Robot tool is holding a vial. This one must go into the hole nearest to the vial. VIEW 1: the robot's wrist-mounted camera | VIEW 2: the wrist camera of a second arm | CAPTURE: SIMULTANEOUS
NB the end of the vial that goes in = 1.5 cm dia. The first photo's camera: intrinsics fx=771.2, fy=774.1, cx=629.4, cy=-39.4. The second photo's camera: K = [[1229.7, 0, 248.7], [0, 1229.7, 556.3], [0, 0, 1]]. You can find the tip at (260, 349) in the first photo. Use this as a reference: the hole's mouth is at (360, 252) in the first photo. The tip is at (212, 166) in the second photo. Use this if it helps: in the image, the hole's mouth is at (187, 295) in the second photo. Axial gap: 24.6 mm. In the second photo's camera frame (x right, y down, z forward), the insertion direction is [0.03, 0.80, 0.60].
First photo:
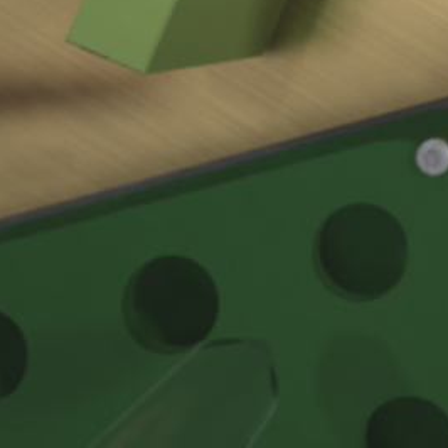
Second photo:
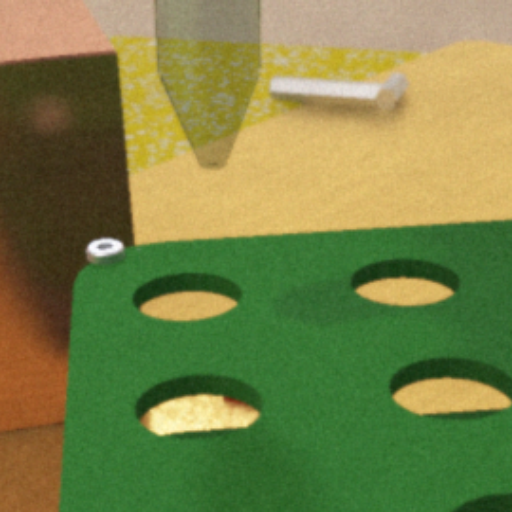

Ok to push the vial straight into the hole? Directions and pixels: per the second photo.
No. Swing the vial's back end 4.7 degrees towards the camera, pivoting on its tip. Shift the vial 5.3 mm left and 8.5 mm away from the camera. Then push it straight in.
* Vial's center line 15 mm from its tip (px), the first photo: (218, 398)
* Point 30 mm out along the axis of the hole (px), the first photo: (291, 317)
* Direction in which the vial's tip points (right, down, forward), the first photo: [-0.09, 0.05, 1.00]
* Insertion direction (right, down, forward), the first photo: [0.00, 0.05, 1.00]
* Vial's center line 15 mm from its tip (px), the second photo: (209, 61)
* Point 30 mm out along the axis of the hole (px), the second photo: (175, 114)
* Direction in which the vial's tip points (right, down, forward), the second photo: [0.02, 0.85, 0.53]
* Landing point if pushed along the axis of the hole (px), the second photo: (220, 316)
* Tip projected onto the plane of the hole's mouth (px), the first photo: (322, 290)
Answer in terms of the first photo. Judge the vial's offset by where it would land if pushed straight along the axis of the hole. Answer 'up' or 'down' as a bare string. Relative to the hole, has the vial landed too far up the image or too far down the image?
down
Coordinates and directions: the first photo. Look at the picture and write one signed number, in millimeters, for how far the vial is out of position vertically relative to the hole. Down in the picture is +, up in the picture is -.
+7.1 mm
